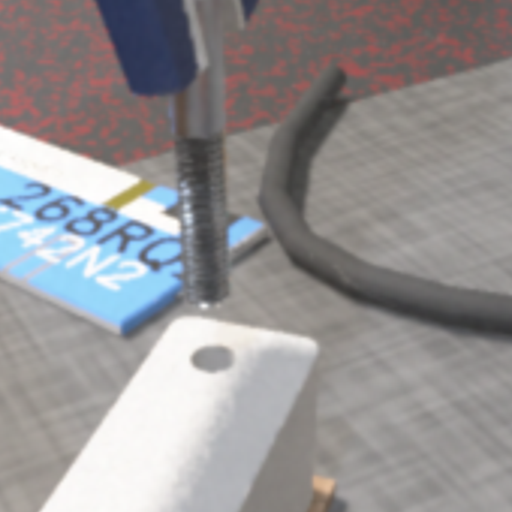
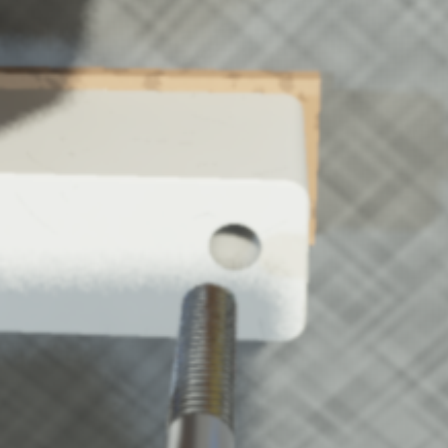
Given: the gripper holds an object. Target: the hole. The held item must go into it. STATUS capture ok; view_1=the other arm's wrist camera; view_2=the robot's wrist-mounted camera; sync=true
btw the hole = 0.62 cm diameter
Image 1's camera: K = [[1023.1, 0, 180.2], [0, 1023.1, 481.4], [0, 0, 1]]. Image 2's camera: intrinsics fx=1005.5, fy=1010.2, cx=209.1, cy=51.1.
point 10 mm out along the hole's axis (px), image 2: (231, 295)
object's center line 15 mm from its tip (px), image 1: (201, 178)
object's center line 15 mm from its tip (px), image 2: (202, 397)

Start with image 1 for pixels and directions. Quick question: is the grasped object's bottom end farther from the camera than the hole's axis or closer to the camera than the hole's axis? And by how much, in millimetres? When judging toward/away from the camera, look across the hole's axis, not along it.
2.3 mm closer

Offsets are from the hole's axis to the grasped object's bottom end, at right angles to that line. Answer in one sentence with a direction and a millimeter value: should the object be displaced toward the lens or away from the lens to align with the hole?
It should be displaced 2.3 mm away from the lens.
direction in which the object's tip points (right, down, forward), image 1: [0.06, 0.74, 0.66]
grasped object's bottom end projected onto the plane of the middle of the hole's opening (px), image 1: (210, 369)
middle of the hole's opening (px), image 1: (213, 358)
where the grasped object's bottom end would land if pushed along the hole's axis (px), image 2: (215, 250)
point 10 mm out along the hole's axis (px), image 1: (210, 293)
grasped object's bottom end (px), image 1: (207, 294)
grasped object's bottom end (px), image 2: (209, 305)
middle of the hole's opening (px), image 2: (234, 247)

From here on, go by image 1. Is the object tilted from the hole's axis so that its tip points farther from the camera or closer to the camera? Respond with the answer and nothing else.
closer

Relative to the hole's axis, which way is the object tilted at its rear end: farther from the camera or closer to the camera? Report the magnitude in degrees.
1.6° farther

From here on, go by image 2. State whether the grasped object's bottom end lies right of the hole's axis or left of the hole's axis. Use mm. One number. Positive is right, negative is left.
-2.2

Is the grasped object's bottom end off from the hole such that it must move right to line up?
yes
